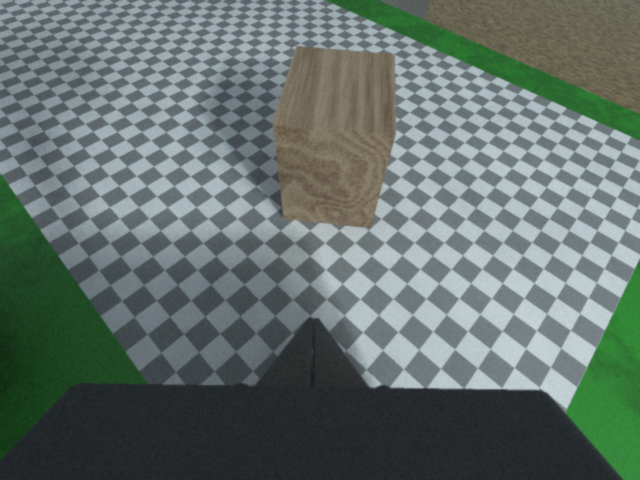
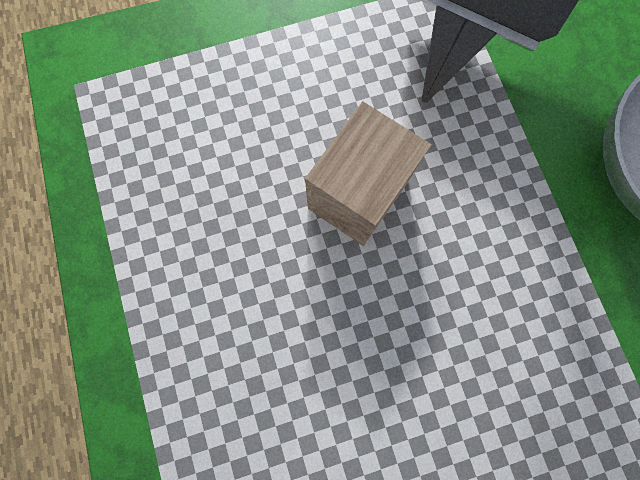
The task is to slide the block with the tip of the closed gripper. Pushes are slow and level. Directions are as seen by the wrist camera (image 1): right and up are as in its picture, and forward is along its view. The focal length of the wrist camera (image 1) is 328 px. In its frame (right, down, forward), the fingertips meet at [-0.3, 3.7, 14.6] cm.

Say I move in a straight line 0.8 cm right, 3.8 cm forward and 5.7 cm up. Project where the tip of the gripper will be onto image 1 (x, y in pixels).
[328, 202]

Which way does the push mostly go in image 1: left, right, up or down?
up

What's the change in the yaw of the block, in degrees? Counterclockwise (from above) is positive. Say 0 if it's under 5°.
0

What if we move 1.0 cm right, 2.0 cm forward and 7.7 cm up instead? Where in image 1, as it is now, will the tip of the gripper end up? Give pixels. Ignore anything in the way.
[333, 159]

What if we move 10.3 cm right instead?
[546, 322]

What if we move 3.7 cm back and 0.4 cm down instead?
[311, 362]

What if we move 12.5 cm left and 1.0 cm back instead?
[9, 328]

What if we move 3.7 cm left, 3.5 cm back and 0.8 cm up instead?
[202, 323]
